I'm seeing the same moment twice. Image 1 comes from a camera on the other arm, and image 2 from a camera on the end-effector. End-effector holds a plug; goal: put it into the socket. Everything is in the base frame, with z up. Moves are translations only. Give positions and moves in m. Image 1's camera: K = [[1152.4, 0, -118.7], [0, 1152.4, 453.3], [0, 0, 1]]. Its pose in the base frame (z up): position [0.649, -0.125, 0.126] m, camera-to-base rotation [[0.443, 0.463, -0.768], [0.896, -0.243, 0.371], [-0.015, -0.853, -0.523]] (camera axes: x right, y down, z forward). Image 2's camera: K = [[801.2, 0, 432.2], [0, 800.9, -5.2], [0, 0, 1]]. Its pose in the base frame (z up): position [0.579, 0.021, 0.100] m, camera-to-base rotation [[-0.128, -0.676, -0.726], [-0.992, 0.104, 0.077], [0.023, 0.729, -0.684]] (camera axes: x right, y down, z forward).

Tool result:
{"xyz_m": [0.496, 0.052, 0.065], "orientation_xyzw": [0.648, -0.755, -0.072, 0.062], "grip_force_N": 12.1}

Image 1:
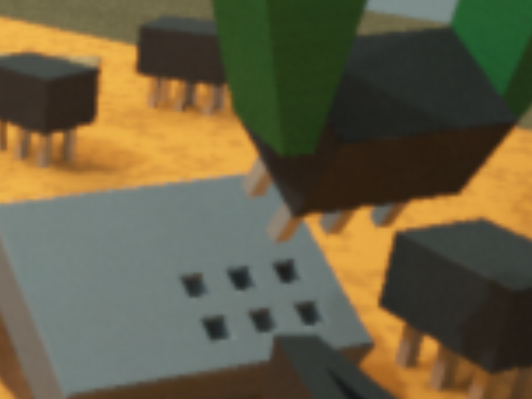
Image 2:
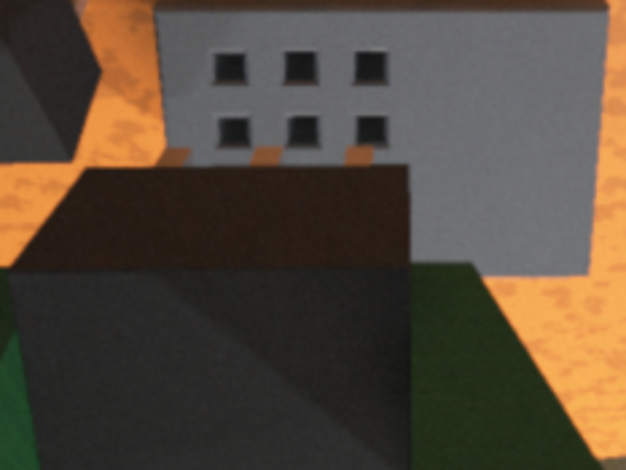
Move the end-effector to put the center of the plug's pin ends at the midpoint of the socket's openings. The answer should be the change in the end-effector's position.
[-0.015, 0.002, -0.027]
